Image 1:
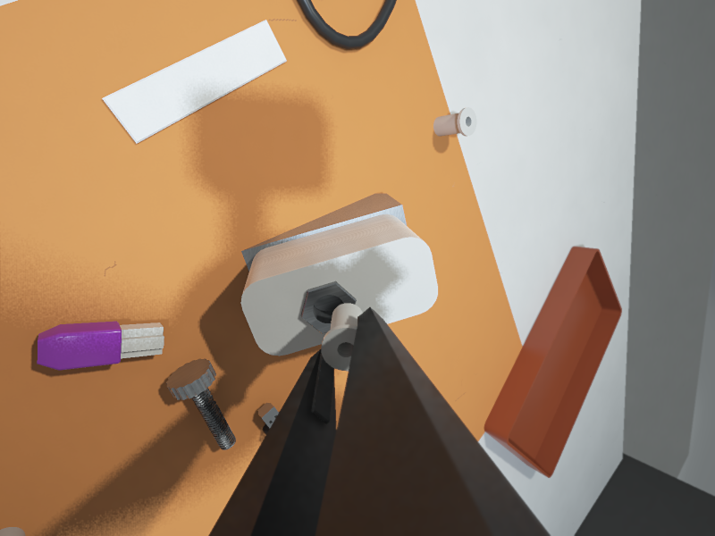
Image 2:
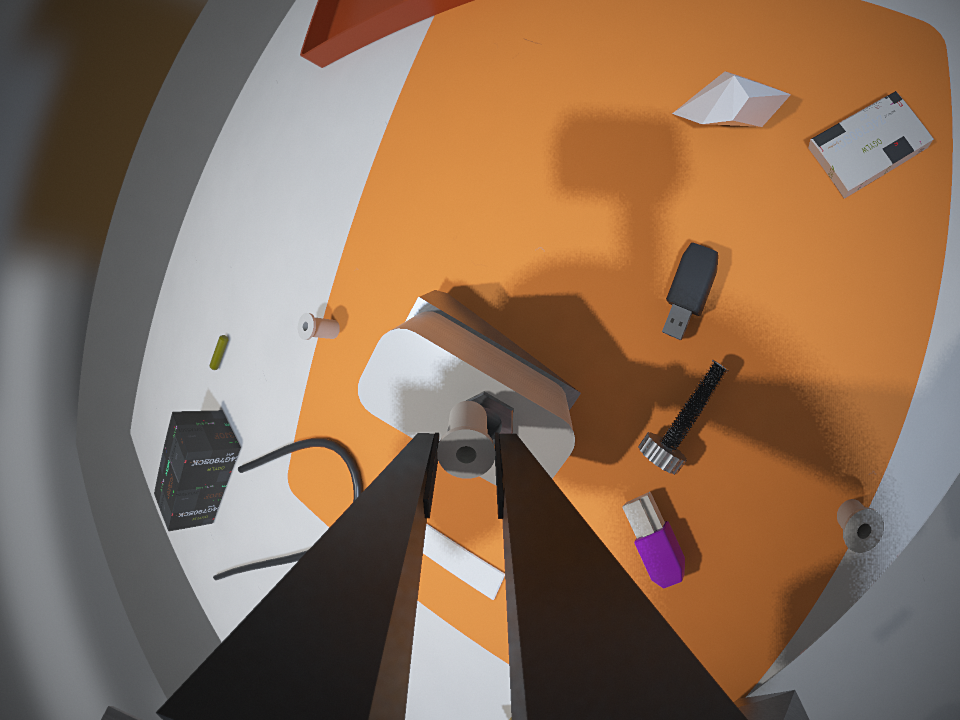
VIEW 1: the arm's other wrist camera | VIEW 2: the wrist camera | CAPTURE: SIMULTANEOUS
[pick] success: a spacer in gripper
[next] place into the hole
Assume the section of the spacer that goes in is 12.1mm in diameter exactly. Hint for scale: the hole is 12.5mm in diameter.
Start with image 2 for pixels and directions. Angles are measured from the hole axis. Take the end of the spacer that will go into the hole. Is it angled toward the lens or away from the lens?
Toward the lens
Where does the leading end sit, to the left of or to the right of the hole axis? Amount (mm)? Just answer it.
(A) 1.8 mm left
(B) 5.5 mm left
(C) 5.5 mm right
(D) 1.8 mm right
B
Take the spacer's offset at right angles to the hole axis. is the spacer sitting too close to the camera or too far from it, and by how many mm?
too close to the camera, 3.6 mm
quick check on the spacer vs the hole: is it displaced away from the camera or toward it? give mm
toward the camera, 3.6 mm
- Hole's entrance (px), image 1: (329,309)
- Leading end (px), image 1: (347,317)
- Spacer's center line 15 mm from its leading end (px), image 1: (346,337)
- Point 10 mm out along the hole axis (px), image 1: (331,321)
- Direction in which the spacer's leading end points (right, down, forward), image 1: [0.00, -0.35, 0.94]
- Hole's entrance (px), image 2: (483,424)
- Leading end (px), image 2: (468,417)
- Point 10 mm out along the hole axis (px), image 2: (480,436)
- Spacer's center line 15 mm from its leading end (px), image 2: (466,441)
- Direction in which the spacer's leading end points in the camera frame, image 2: [0.00, -0.35, 0.94]
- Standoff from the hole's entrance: 6.6 mm
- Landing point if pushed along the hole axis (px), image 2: (470,410)
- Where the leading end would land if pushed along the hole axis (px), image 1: (345,309)
